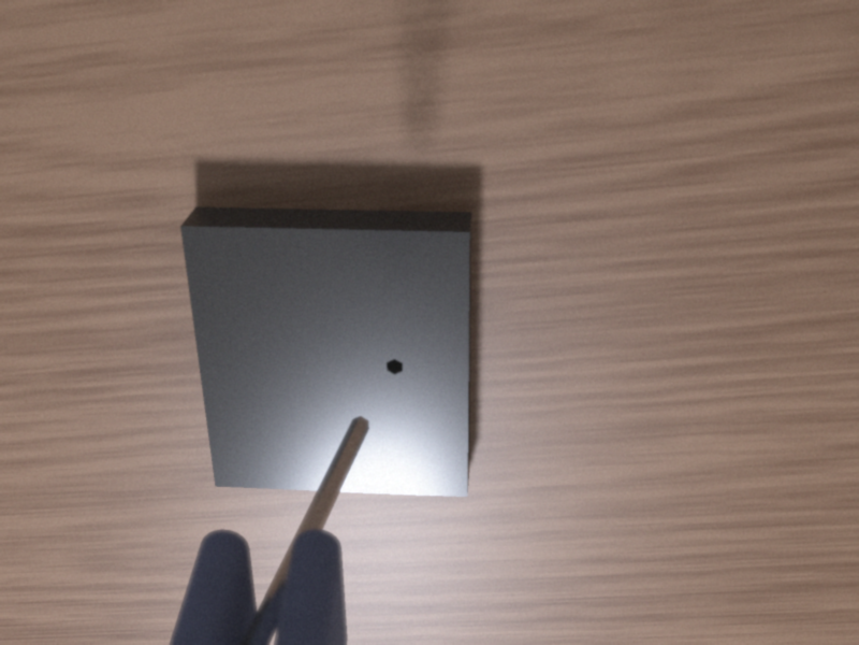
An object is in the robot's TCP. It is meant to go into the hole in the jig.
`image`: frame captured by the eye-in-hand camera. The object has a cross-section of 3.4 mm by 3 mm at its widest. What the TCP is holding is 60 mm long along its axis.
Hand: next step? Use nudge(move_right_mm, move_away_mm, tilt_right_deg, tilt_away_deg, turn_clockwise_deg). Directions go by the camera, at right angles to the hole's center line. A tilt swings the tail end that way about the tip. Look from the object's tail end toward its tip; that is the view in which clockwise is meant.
nudge(3.7, 5.5, 7, -1, 0)
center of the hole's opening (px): [394, 366]
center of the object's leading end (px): [361, 423]
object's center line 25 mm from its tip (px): [320, 508]
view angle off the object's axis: 36°
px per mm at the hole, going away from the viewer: 4.2
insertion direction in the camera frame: [0.08, -0.46, 0.88]
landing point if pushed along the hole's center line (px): [382, 340]
